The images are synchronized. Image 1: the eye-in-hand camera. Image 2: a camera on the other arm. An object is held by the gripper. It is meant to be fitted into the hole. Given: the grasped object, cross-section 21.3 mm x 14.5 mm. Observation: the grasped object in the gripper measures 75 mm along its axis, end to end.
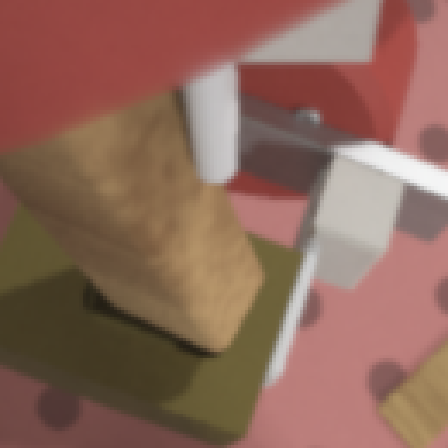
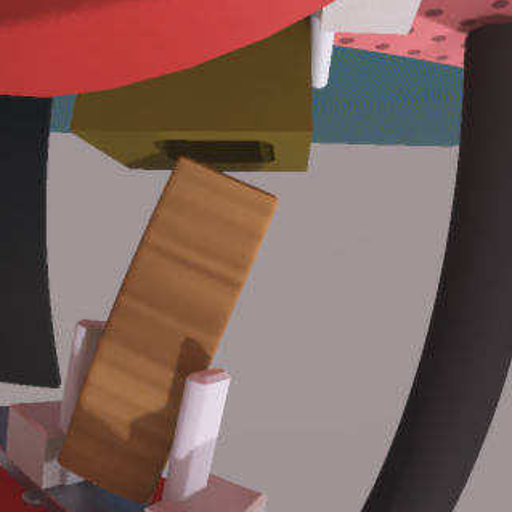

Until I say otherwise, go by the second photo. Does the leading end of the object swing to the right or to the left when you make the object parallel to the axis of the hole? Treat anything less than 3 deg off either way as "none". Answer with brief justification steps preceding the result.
Leading end at (229, 180)
50 mm back along its center line: (139, 392)
If it were straight, that would be at (228, 416)
The difference has a component of 89.4 px to the left
At about 4.87 px/mm, that's 89.4 / 4.87 = 18.4 mm
Its rear end leans asin(18.4 / 50) = 22° that way, so its leading end points to the right
Answer: left
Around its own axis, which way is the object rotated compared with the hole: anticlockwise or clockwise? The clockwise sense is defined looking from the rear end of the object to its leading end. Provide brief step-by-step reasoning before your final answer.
Across its leading end, its midline runs from (186, 161) to (274, 200)
Matched to the hole, that would run from (187, 163) to (274, 199)
So it's rolled about 9° clockwise
Answer: clockwise
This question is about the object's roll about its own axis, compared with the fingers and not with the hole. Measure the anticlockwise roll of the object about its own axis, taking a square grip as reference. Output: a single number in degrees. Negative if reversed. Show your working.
Across its leading end, its midline runs from (186, 161) to (274, 200)
Square in the fingers, that would run from (193, 167) to (271, 195)
So it's rolled about 28° clockwise
Answer: -28
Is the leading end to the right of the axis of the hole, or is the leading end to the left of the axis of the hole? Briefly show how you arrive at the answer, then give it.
Leading end at (229, 180), hole at (216, 152)
Gap along the axis ≈ 5.9 mm
Pushed straight in, it lands at (231, 153)
Its miss has a component of 14.6 px to the right
Scale that way ≈ 4.75 px/mm
Offset = 14.6 / 4.75 = 3.1 mm
Answer: right
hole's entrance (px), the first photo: (166, 287)
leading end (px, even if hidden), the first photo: (186, 288)
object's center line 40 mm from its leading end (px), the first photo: (91, 147)
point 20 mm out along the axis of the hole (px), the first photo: (175, 250)
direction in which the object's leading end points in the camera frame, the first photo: [0.17, 0.40, 0.90]
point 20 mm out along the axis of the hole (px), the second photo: (212, 249)
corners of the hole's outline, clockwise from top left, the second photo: (147, 139), (271, 140), (276, 163), (173, 161)
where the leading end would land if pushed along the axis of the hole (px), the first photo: (183, 297)
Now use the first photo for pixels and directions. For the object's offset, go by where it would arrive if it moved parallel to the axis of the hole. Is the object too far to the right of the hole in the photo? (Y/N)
Y
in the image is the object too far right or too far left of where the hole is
too far right
